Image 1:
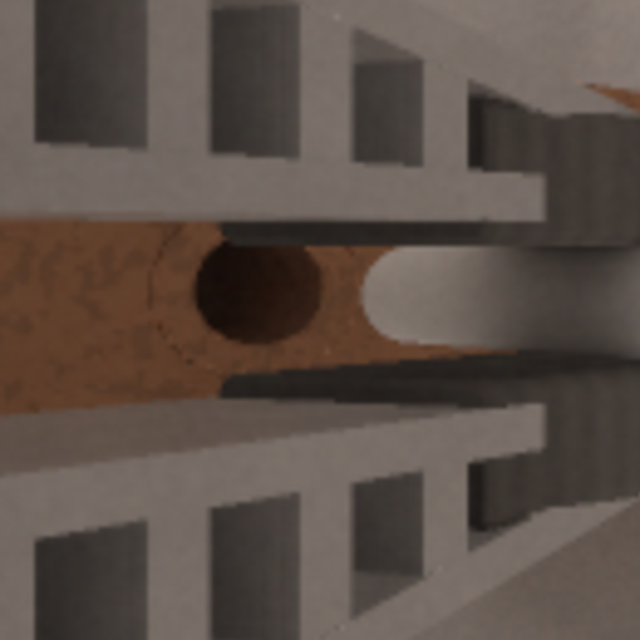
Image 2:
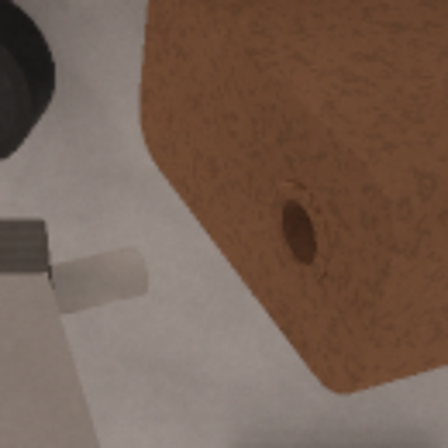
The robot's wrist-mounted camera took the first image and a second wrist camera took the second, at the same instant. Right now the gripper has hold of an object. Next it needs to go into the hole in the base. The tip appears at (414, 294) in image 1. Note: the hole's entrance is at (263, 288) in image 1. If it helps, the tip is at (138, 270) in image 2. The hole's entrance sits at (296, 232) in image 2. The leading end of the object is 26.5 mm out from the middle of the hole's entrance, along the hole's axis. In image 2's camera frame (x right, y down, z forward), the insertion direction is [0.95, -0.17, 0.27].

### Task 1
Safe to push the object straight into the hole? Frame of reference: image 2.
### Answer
Yes. It's lined up and straight, so push it straight in.
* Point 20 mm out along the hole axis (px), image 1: (373, 292)
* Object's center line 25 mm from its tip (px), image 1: (598, 300)
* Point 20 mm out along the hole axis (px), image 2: (178, 260)
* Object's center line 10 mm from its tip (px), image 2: (74, 285)
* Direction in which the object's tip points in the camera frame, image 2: [0.95, -0.17, 0.27]
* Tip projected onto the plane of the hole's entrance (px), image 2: (296, 232)
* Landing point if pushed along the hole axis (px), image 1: (263, 288)
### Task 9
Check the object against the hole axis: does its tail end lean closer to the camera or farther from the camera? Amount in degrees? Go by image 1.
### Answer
0°
